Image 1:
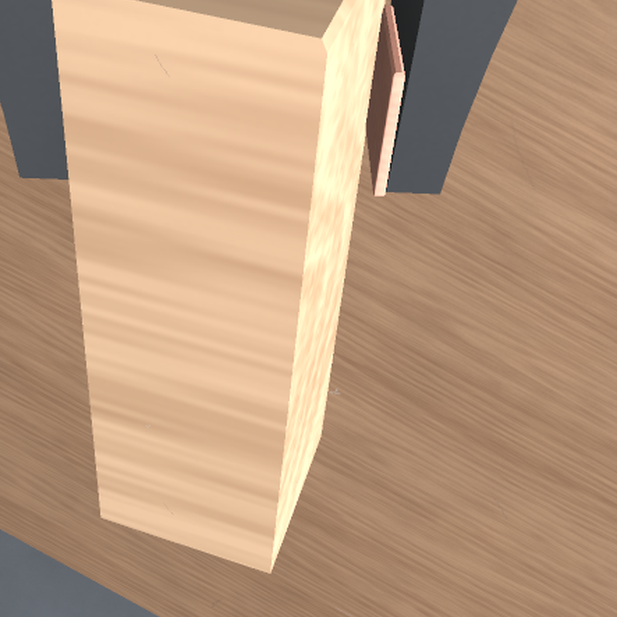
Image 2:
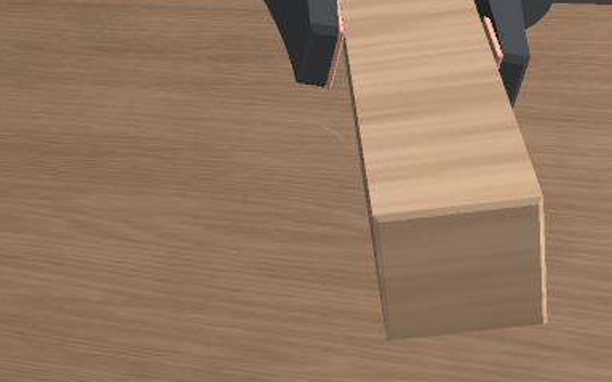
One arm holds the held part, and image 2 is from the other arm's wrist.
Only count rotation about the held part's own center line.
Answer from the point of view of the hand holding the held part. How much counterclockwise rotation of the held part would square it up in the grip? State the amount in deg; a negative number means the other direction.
18
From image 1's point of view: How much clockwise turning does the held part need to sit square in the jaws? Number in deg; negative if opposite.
-18
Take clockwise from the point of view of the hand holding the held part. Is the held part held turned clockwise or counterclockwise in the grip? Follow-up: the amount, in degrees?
clockwise, 18 deg
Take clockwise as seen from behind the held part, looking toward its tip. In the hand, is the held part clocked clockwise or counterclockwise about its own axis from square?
clockwise
